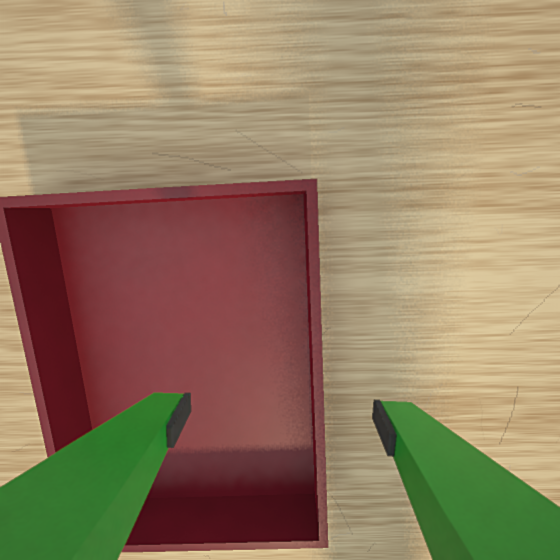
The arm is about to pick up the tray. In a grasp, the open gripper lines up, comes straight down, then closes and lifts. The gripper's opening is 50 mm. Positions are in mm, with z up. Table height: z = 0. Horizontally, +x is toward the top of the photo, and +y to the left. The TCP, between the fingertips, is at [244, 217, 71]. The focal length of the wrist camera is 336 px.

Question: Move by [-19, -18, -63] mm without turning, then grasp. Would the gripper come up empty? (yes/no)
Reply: no
